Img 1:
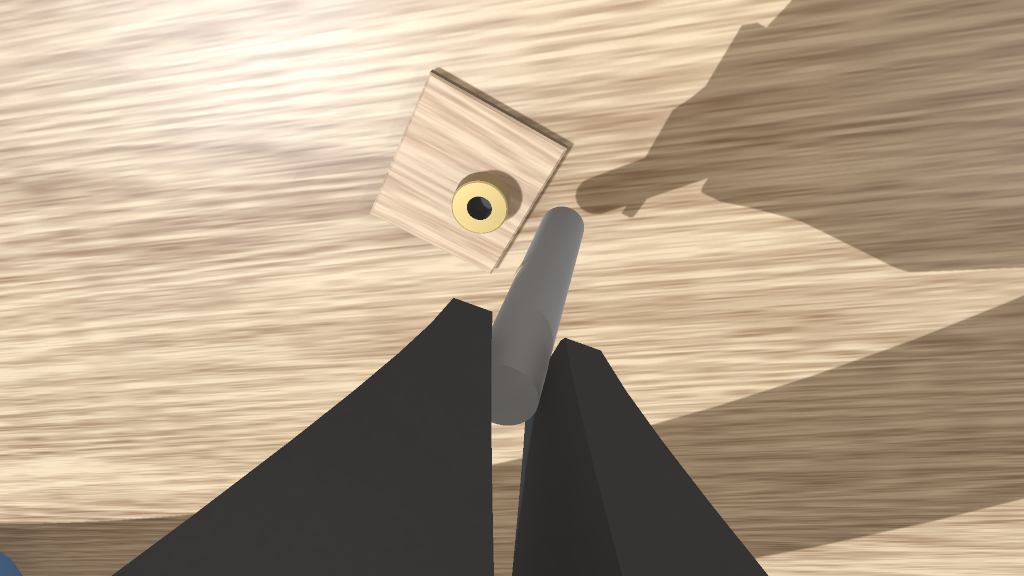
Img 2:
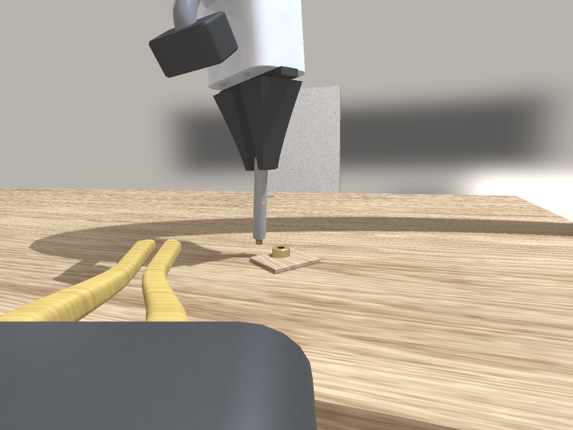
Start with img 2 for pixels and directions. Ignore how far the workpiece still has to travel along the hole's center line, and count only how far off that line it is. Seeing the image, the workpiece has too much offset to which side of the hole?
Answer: The left
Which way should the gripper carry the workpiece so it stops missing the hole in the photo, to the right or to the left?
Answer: It should carry it to the right.
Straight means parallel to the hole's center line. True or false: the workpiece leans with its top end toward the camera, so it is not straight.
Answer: True
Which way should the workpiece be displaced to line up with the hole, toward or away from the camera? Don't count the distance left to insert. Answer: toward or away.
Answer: toward
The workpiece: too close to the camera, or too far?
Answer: Too far
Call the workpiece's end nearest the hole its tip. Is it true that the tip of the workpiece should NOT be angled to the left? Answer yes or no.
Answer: yes
